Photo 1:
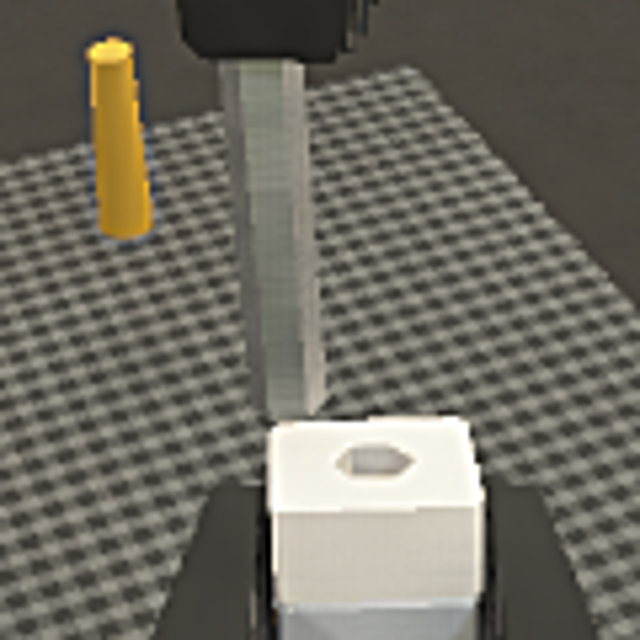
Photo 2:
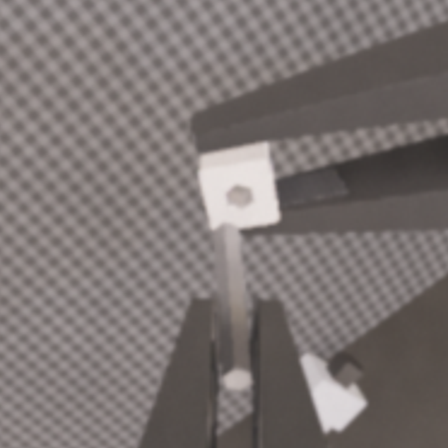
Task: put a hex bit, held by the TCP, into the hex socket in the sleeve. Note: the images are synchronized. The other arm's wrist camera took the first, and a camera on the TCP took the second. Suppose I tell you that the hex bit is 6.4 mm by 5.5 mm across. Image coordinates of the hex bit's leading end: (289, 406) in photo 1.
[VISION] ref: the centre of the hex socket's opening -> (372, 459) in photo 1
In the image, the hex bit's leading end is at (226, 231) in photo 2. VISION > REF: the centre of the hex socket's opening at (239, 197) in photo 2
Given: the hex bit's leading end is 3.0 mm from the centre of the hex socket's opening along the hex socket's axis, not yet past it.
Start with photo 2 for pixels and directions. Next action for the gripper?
Shift the hex bit 0.0033 m right and 0.0072 m towards the camera. Then slide it straight in.
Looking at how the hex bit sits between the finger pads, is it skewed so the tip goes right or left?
Left
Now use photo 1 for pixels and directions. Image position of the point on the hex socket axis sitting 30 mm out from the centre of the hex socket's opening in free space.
(365, 100)
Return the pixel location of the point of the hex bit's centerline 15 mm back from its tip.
(275, 237)
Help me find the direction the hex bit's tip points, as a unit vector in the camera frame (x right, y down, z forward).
[0.07, 0.86, 0.51]
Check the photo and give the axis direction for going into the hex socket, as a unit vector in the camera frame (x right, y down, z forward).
[0.03, 0.87, 0.49]
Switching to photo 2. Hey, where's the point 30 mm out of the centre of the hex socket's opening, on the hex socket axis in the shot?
(244, 278)
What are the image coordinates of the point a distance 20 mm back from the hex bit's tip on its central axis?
(230, 288)
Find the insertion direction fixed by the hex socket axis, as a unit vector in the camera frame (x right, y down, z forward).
[0.02, -0.63, 0.78]
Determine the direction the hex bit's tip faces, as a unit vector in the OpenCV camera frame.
[-0.01, -0.65, 0.76]
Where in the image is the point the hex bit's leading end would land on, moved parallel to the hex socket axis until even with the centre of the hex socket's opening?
(226, 224)
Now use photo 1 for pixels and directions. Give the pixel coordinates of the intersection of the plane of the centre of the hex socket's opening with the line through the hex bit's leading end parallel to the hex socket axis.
(290, 439)
